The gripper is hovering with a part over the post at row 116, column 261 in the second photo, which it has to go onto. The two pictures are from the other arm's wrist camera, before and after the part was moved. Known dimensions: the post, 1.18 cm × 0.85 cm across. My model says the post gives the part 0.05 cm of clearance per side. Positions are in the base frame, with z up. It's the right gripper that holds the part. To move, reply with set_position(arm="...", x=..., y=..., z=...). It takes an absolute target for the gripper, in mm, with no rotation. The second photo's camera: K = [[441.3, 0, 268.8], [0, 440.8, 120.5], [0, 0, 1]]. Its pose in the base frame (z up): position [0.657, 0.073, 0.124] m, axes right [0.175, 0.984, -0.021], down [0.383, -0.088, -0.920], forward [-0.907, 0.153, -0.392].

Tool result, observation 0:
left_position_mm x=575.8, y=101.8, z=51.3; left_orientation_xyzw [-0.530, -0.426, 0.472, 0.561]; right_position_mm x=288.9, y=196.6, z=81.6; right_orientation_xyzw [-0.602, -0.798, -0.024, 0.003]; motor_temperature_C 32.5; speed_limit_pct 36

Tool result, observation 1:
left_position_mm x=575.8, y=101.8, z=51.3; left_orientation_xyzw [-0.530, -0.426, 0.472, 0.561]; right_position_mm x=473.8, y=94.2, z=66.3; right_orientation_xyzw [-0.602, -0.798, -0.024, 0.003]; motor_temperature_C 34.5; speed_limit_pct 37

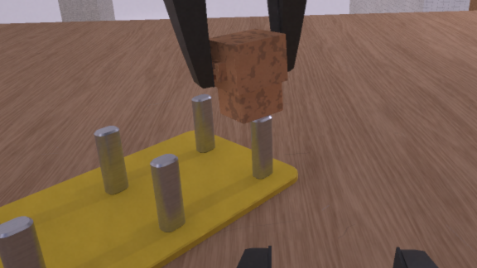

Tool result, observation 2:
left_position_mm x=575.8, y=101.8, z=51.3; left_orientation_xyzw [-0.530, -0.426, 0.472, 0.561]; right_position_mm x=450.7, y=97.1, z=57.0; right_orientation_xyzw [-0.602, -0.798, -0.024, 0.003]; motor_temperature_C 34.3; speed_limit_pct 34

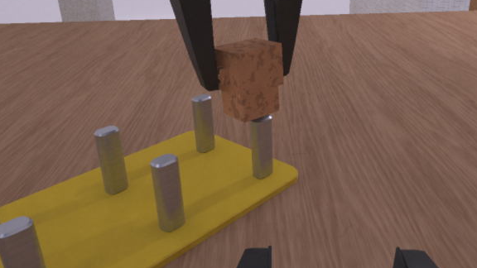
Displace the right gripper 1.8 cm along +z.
set_position(arm="right", x=450.7, y=97.1, z=75.0)
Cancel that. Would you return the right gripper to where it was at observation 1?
set_position(arm="right", x=473.8, y=94.2, z=66.3)
